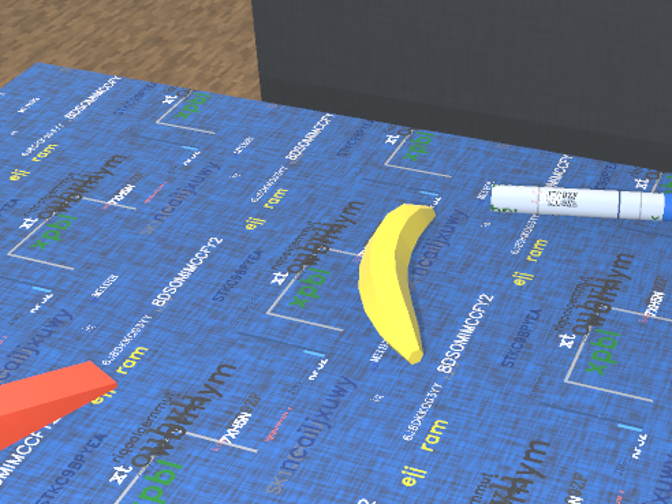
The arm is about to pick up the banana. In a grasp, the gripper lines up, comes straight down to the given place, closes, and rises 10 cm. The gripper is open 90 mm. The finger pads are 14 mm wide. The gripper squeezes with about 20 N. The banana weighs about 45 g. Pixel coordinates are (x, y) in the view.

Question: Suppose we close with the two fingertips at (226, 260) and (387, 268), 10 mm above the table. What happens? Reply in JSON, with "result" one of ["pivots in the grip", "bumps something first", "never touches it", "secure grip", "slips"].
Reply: {"result": "bumps something first"}
